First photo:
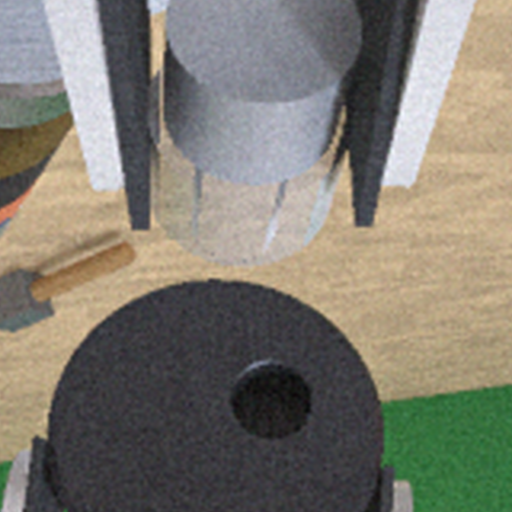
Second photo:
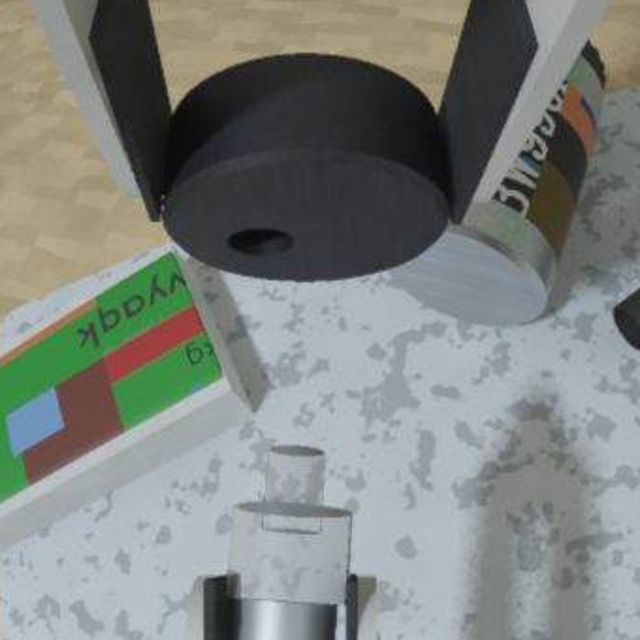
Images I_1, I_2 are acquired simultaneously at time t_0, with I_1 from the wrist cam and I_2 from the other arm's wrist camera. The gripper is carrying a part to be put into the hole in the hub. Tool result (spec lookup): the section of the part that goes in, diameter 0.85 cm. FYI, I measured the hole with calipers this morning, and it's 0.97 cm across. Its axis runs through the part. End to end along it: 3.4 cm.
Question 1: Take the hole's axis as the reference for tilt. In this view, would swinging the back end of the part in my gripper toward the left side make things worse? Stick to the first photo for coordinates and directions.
No

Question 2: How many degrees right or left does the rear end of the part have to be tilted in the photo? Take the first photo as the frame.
4° left.

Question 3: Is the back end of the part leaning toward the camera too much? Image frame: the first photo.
Yes

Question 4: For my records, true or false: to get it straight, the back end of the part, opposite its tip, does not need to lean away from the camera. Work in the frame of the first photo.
False

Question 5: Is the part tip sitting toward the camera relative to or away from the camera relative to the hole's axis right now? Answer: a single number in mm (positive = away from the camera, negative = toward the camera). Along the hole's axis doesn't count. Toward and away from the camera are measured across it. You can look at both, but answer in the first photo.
6.4

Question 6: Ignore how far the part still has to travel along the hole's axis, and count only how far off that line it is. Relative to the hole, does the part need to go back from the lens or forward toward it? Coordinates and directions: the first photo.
Forward toward the lens, 6.4 mm.
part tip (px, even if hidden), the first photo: [233, 224]
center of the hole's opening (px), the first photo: [272, 399]
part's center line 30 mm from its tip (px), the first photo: [259, 54]
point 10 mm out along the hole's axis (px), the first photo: [275, 365]
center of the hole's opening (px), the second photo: [261, 243]
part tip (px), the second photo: [296, 451]
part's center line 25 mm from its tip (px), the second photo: [284, 623]
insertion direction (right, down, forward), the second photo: [0.00, -0.98, 0.21]
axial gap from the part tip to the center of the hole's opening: 30.0 mm
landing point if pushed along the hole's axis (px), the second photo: [295, 260]
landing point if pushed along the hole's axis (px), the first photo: [233, 349]

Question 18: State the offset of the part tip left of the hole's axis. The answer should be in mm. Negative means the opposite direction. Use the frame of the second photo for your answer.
-5.3

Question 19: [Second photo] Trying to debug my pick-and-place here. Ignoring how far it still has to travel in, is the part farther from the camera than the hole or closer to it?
Farther

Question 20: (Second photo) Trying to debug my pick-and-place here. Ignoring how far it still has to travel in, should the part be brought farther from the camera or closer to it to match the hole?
Closer
